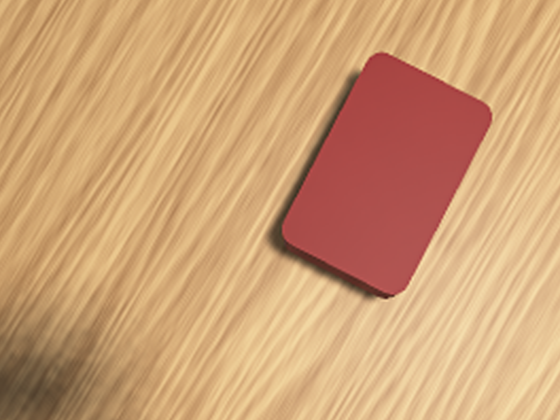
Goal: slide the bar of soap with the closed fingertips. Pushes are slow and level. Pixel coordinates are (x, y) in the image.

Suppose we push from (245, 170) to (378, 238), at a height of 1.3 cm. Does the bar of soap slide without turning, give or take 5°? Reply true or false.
false

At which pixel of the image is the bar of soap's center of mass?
(383, 179)

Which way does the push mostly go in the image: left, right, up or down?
right
